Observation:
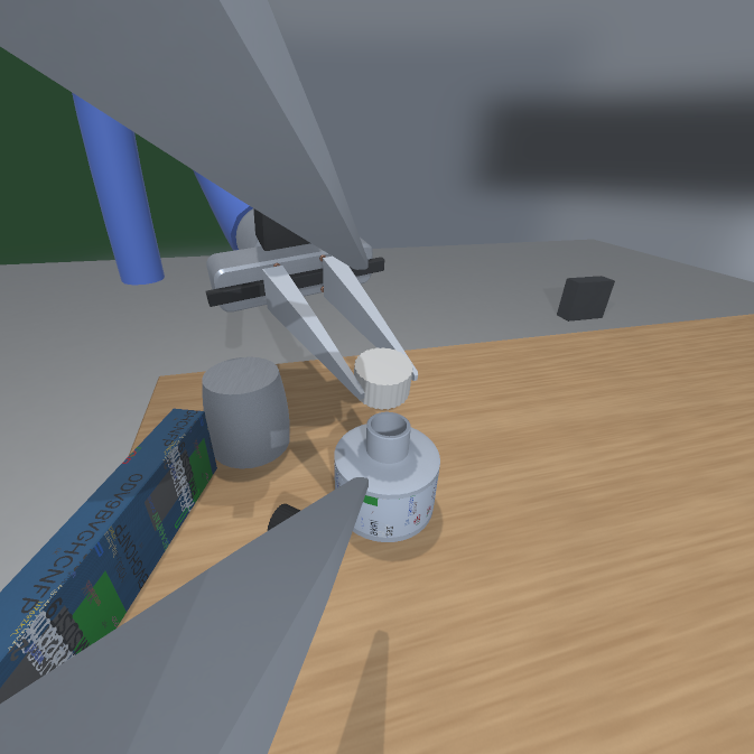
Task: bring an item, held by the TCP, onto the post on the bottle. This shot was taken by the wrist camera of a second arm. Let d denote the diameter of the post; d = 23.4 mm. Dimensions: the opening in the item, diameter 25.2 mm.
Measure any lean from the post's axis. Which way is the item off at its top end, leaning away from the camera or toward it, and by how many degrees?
Toward the camera, 11°
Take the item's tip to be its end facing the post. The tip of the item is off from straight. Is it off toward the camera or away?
away
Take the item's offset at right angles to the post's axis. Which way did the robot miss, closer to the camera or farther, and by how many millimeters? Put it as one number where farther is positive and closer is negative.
+9.3 mm
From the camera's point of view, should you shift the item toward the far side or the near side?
The near side
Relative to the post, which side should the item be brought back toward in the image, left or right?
Right
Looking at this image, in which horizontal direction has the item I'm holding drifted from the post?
To the left.
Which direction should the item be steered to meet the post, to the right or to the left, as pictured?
It should be steered to the right.
